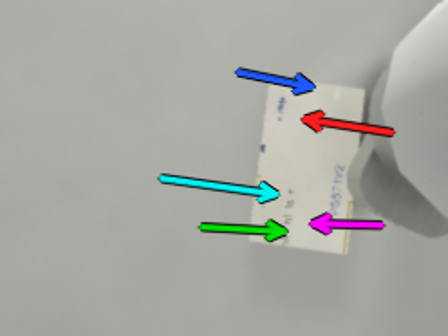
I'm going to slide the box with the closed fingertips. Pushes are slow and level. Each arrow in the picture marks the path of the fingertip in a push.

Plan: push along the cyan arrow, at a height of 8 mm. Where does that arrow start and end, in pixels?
From (161, 178) to (275, 194)

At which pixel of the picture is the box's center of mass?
(306, 163)

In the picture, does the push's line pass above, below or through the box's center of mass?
Below it

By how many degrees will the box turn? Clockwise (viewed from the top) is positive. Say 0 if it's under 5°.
-15
